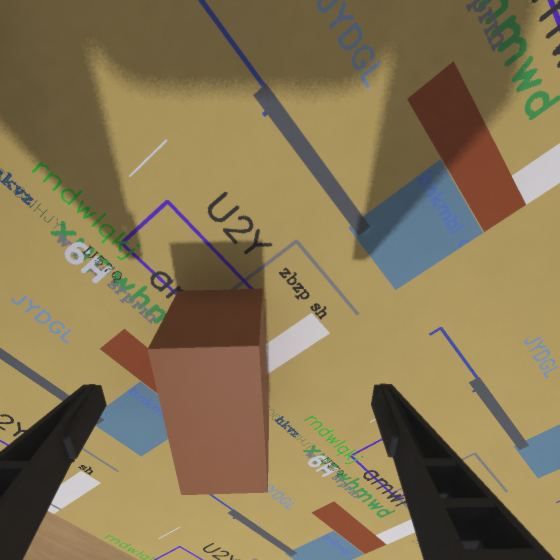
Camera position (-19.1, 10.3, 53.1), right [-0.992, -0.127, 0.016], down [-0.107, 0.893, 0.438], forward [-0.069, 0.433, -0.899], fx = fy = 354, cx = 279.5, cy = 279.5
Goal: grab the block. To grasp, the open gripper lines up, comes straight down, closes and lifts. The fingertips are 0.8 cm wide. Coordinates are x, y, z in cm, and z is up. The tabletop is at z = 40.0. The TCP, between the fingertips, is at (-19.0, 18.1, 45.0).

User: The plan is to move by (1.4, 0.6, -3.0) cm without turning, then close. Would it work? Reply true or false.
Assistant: true

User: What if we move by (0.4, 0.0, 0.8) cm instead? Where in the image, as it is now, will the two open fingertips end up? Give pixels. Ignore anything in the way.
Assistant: (77, 415) and (366, 414)

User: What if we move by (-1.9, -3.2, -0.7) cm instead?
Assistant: (174, 295) and (458, 296)

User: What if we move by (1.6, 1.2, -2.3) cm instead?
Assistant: (90, 371) and (308, 370)

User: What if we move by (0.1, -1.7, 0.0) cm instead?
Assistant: (96, 348) and (383, 348)
